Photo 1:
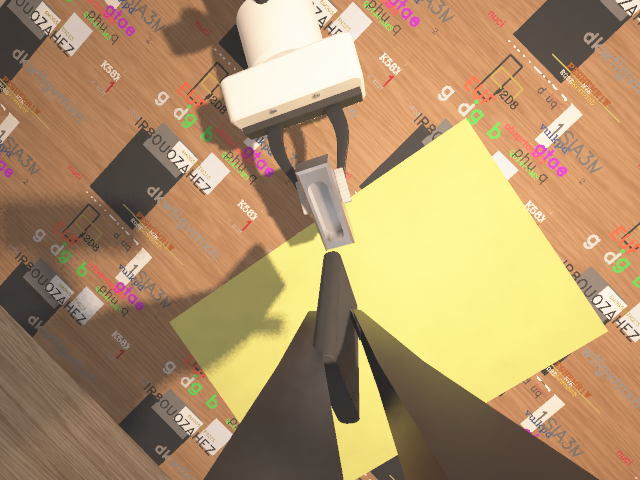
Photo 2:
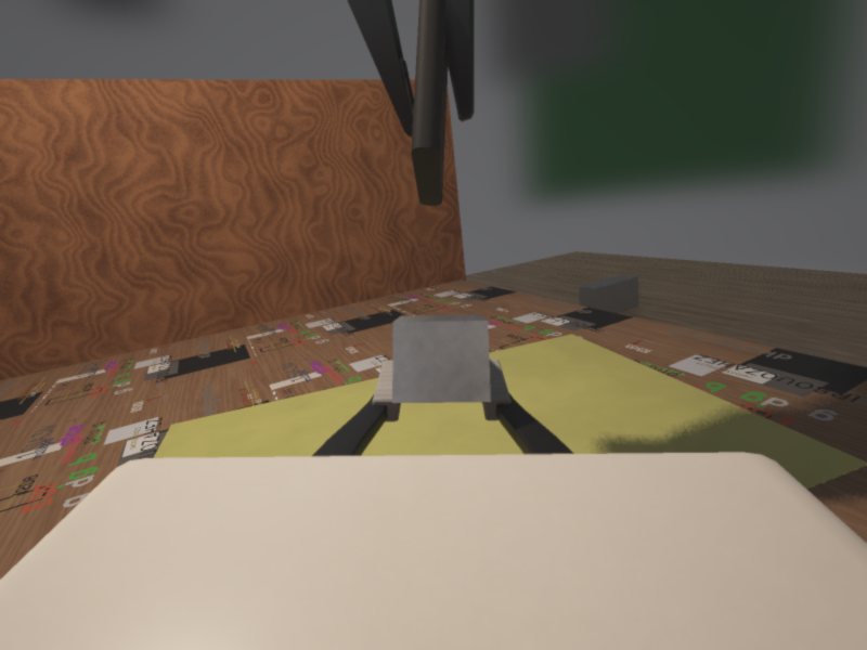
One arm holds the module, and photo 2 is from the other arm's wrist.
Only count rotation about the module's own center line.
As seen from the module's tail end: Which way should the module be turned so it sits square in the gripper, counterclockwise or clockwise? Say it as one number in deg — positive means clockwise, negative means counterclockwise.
+18

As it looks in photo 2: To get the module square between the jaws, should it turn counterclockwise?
Yes

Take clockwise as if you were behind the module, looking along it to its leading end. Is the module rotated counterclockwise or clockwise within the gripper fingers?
Counterclockwise

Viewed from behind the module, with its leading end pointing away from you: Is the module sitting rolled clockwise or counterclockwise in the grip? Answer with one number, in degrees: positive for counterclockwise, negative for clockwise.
+18

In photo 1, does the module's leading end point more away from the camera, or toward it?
Away
